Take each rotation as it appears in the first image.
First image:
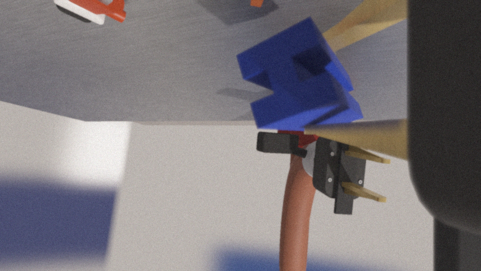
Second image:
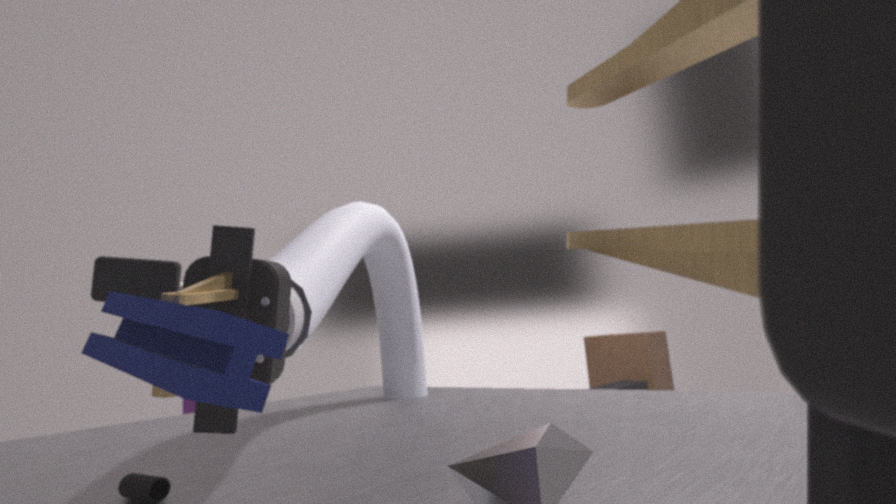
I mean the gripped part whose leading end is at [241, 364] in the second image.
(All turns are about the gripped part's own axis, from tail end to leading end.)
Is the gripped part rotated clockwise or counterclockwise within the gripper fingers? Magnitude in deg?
17° counterclockwise
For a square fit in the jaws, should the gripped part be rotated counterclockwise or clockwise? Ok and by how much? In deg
17° clockwise
